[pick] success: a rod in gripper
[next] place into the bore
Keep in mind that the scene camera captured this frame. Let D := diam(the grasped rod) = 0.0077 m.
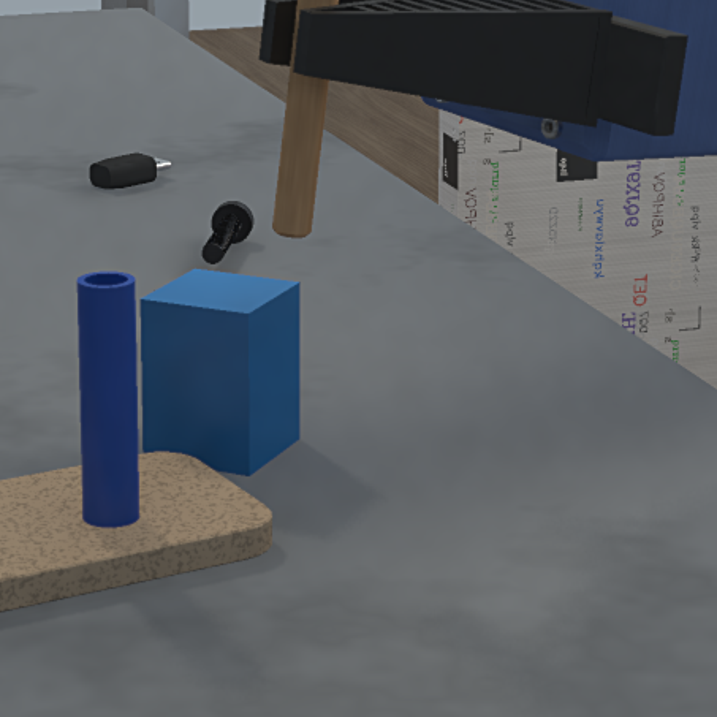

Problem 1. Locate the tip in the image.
[291, 234]
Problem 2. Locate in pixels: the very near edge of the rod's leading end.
[291, 237]
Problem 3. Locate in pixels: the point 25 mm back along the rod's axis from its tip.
[305, 109]
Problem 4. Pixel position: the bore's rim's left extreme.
[84, 279]
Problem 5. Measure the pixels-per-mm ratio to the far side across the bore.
1.5
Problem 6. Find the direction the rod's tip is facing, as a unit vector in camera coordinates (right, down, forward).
[-0.11, 0.97, 0.22]
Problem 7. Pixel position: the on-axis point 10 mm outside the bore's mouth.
[105, 227]
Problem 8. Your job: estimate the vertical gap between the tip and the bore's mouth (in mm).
2 mm
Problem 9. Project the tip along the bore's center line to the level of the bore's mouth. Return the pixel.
[291, 244]
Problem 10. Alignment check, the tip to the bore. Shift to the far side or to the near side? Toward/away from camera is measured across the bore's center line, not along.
near side
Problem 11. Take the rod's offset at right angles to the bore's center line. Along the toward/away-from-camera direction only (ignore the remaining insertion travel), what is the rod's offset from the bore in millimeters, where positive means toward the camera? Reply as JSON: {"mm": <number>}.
{"mm": -23}
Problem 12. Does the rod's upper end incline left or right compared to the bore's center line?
right
